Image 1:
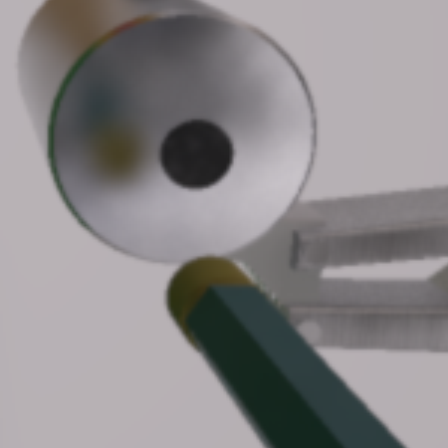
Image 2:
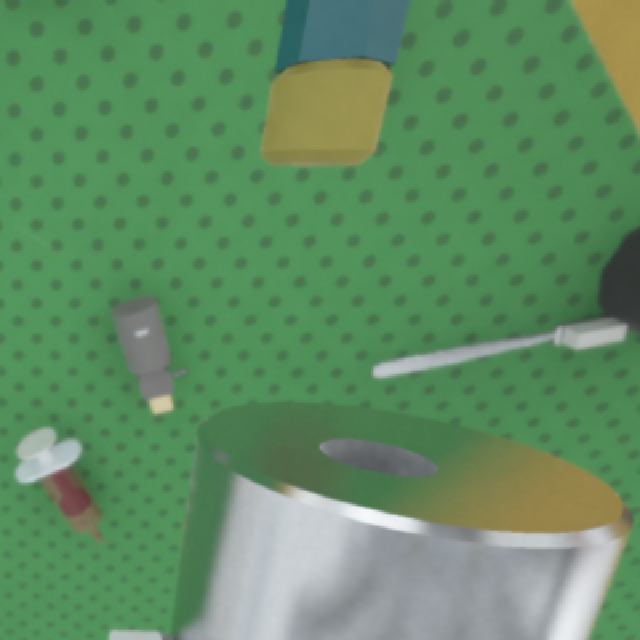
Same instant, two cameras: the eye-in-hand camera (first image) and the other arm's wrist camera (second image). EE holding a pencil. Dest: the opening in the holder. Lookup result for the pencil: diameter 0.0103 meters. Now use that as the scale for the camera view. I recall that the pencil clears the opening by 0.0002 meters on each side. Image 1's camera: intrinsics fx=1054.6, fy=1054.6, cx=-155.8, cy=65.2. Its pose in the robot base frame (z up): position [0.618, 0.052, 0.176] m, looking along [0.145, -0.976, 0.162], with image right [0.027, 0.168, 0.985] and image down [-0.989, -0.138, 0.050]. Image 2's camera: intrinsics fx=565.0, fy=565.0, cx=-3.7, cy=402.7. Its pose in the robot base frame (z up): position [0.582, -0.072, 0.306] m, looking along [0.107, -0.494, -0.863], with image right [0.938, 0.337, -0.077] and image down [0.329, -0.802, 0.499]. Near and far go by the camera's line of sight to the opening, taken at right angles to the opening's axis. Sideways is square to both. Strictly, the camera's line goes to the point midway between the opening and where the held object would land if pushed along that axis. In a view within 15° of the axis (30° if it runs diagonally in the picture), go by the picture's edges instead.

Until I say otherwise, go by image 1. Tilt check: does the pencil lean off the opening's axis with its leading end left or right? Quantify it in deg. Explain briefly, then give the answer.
Leading end at [205, 292]
30 mm back along its center line: [305, 417]
If it were straight, that would be at [284, 416]
The difference has a component of 20.6 px right
At about 10.91 px/mm, that's 20.6 / 10.91 = 1.9 mm
Its rear end leans asin(1.9 / 30) = 4° that way, so its leading end points left
So: left, 4 degrees
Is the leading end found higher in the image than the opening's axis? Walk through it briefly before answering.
Leading end at [205, 292], opening at [196, 154]
Gap along the axis ≈ 29.8 mm
Pushed straight in, it lands at [156, 215]
Its miss has a component of 61.6 px down in the image
Scale that way ≈ 6.46 px/mm
Offset = 61.6 / 6.46 = 9.5 mm
So: no
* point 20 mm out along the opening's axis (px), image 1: [233, 195]
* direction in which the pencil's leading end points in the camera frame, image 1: [0.02, -0.18, 0.98]
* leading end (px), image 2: [312, 164]
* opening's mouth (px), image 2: [376, 456]
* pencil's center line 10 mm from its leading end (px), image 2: [335, 51]
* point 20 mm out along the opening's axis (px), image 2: [420, 267]
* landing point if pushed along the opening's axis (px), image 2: [265, 437]
